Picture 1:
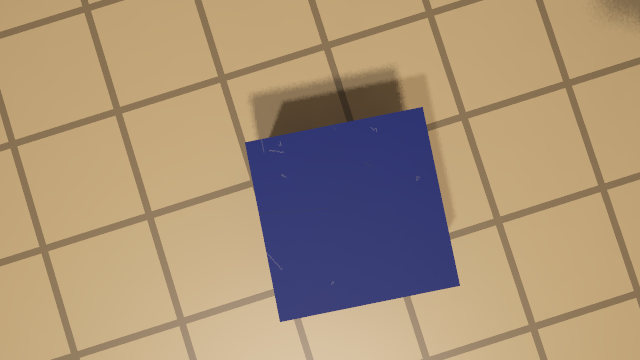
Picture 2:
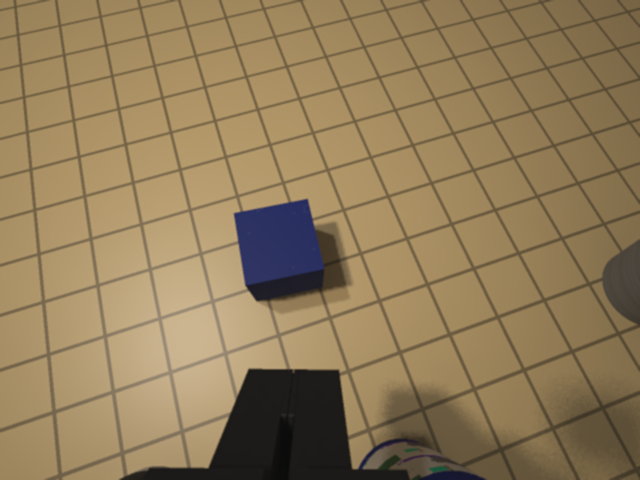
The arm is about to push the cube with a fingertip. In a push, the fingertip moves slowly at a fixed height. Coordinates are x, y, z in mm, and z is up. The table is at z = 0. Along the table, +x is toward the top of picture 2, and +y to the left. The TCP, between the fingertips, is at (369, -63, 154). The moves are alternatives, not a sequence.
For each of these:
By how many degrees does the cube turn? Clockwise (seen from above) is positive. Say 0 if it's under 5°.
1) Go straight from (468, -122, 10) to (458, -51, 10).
44
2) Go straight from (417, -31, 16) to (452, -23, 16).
25
